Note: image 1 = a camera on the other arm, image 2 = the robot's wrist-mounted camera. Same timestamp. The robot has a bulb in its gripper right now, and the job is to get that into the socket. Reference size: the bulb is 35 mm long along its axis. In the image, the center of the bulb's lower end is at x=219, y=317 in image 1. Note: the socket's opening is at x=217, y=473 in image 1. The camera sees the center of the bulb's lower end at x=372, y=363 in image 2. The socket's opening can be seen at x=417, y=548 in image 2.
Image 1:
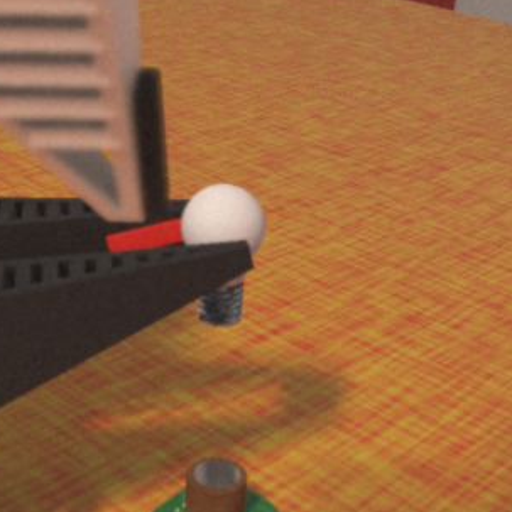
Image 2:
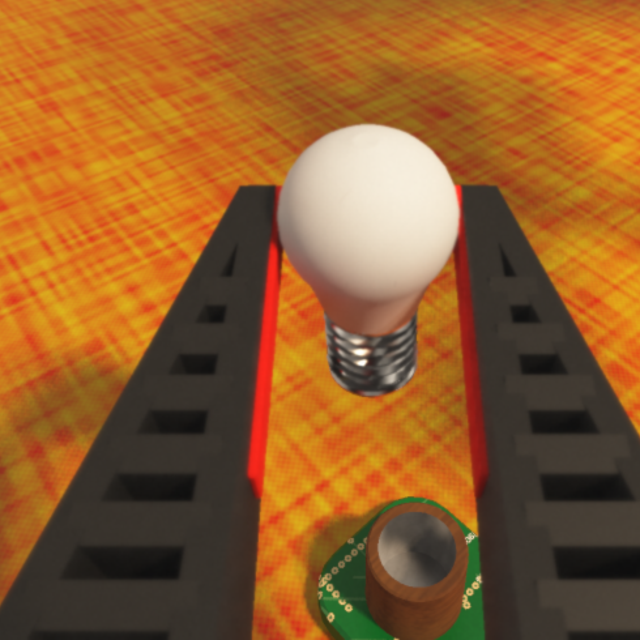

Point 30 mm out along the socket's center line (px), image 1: x=223, y=381
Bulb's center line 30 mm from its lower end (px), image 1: x=224, y=207
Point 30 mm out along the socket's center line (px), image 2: x=426, y=428
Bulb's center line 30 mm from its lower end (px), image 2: x=367, y=180
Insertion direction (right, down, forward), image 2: [-0.01, 0.84, 0.54]
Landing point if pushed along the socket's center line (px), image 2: x=369, y=552
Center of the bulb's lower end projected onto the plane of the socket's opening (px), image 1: x=210, y=457
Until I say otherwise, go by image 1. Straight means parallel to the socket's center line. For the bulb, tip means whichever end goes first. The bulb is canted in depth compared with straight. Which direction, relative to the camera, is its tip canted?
Toward the camera
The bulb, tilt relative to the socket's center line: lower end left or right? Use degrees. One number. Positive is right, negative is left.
1.3
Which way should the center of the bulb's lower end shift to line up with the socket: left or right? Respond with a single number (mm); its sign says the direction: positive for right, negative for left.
2.1
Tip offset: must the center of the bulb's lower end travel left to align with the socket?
No
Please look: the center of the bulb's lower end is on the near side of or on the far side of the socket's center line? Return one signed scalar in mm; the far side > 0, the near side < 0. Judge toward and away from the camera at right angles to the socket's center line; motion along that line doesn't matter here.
7.6
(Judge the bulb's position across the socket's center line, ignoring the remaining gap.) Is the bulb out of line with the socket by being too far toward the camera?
No
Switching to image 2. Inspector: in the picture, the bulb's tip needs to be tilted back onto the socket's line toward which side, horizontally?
Left
